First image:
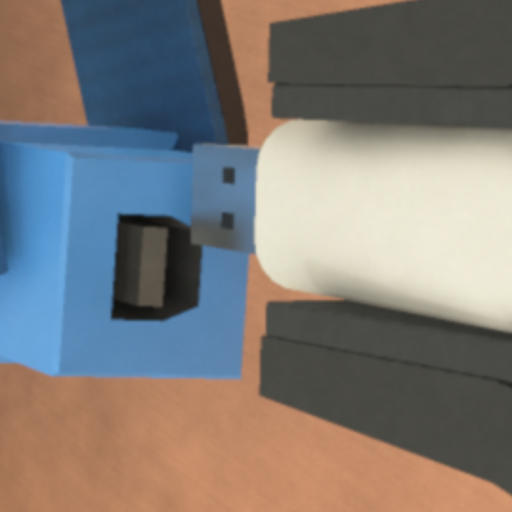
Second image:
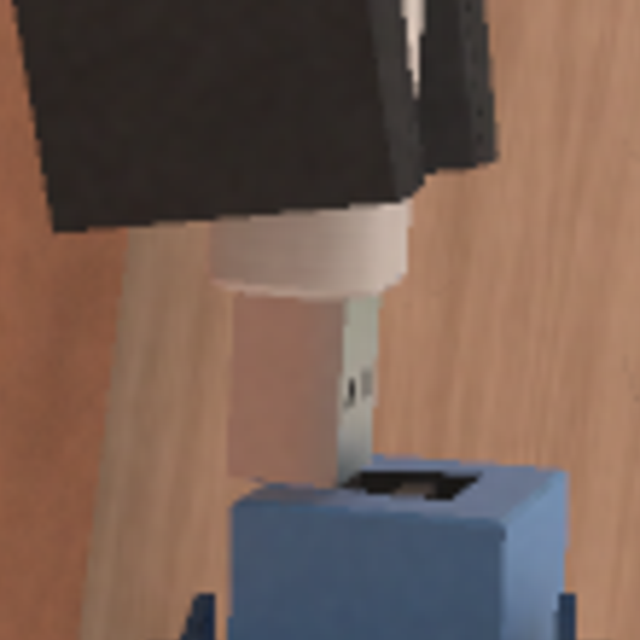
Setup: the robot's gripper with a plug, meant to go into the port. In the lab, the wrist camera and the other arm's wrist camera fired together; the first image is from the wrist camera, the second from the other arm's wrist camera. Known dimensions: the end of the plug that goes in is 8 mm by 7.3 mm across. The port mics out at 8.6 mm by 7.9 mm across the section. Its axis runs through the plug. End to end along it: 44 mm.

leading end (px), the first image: [231, 194]
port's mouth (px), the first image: [157, 268]
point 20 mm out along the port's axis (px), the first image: [307, 305]
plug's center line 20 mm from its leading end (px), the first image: [382, 212]
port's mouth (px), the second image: [407, 483]
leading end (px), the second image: [296, 472]
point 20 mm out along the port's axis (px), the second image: [416, 171]
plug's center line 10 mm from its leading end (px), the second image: [304, 313]
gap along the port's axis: 1.4 mm
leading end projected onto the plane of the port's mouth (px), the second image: [295, 495]
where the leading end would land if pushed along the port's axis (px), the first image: [221, 192]
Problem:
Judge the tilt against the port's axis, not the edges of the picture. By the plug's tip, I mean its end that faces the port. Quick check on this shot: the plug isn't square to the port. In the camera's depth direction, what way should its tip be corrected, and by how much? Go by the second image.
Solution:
Toward the camera, 2°
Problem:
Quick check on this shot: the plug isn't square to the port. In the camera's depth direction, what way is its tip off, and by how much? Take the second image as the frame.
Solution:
Away from the camera, 2°
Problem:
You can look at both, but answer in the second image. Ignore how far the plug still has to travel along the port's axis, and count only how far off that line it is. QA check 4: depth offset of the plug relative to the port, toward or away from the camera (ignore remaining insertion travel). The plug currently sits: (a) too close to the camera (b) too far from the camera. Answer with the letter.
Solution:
a
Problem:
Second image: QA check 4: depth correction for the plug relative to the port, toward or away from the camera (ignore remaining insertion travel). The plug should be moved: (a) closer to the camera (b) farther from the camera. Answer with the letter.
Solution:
b
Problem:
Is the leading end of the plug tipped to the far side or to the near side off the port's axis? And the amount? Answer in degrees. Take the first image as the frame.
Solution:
2 deg to the far side
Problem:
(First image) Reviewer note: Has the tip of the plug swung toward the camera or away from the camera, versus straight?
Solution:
The tip has swung 2° away from the camera.
